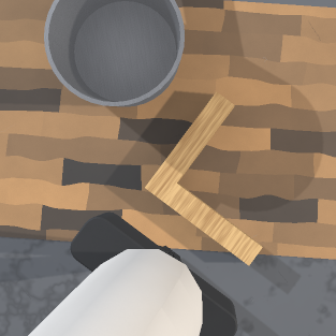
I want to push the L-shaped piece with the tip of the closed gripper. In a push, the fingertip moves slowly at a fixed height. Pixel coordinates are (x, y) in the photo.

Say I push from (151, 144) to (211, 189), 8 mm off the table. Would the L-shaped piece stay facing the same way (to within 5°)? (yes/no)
yes
